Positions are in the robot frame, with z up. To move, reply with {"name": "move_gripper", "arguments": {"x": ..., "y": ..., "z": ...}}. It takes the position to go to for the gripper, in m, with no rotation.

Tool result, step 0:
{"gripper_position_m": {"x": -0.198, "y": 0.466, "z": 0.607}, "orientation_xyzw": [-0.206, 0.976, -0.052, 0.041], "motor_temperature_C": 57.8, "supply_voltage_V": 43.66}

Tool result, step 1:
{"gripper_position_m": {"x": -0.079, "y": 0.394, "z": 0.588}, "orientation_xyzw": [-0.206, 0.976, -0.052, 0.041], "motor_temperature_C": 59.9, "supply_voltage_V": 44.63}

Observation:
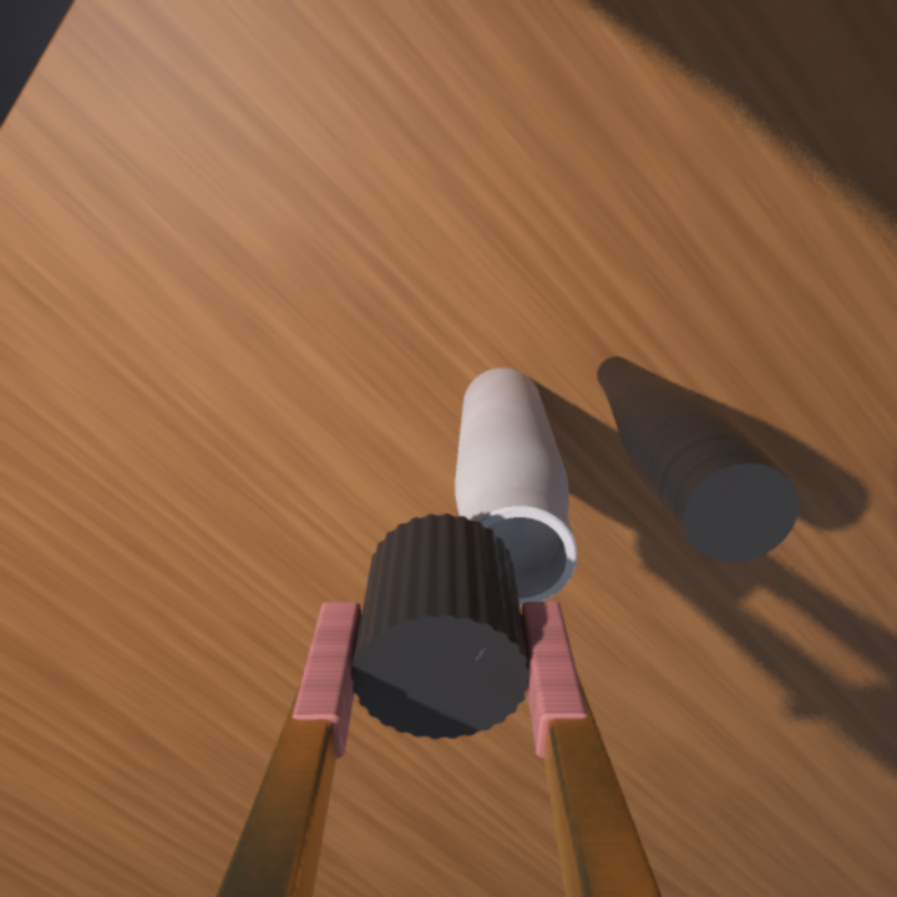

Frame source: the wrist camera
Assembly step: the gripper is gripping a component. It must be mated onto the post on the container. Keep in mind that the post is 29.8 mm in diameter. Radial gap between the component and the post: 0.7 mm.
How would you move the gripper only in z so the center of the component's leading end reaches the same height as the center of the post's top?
{"name": "move_gripper", "arguments": {"x": -0.079, "y": 0.394, "z": 0.578}}

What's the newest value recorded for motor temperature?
59.9 C

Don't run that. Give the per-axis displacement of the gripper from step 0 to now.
{"x": 0.119, "y": -0.072, "z": -0.019}

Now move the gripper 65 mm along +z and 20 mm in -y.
{"name": "move_gripper", "arguments": {"x": -0.079, "y": 0.374, "z": 0.653}}
